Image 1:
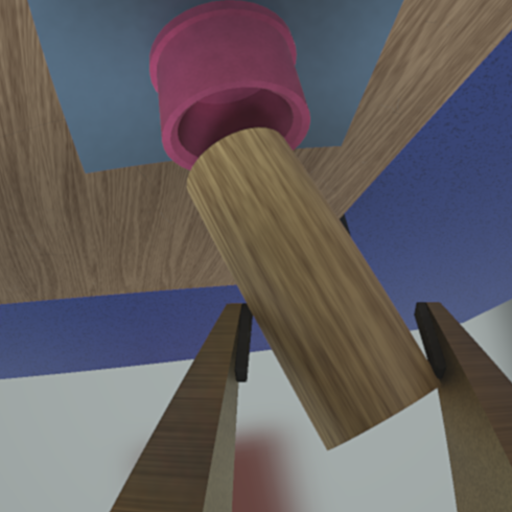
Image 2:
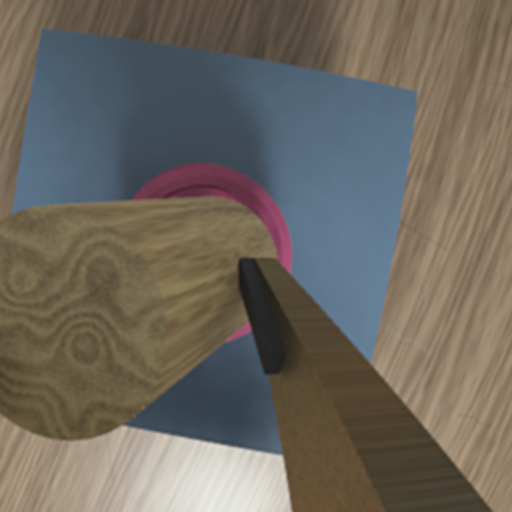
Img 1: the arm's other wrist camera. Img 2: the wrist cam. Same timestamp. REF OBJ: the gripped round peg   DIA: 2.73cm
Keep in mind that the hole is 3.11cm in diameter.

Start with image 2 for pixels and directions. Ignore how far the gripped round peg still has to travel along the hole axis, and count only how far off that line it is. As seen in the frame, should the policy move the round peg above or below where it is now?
Above
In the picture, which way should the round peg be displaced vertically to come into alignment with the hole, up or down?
Up
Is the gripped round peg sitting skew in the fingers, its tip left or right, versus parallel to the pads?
right
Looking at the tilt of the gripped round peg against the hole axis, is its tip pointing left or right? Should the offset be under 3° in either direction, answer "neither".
right
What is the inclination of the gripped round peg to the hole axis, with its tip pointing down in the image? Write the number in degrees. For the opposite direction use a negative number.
-2
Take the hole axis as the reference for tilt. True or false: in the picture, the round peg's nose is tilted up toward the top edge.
True
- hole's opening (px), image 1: (237, 133)
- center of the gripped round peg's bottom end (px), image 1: (237, 168)
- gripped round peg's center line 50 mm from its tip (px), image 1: (340, 341)
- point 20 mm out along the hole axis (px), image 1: (249, 196)
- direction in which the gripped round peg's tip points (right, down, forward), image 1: [-0.47, -0.84, 0.28]
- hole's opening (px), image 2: (202, 256)
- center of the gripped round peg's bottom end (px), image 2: (211, 264)
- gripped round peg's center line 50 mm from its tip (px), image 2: (116, 301)
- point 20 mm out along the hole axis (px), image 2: (204, 263)
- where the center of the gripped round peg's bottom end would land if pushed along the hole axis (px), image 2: (209, 260)
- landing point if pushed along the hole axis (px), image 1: (230, 132)
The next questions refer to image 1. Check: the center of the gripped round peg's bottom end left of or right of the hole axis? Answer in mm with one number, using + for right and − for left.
-2
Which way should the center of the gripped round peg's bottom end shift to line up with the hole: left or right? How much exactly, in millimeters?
right, 2 mm
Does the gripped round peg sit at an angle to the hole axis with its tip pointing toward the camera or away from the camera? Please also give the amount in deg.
away, 1°
